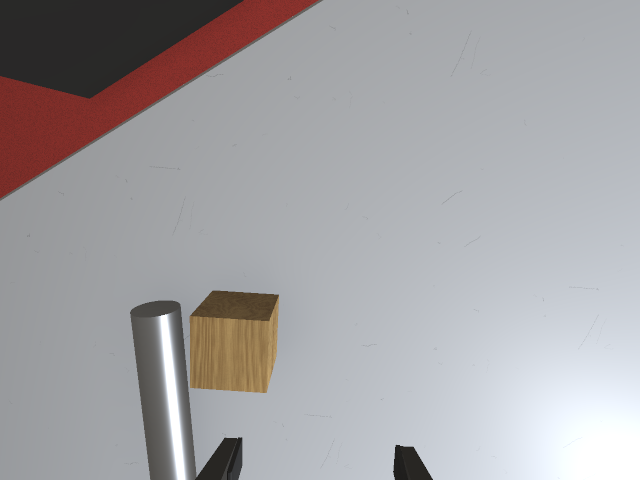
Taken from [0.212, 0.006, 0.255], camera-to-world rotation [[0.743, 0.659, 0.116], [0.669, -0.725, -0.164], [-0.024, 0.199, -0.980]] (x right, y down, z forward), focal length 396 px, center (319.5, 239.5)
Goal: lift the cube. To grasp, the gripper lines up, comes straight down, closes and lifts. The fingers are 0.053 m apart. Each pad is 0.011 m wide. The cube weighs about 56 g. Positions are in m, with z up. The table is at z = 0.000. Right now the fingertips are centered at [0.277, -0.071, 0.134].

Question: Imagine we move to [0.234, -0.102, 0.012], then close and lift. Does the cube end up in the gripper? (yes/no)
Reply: yes
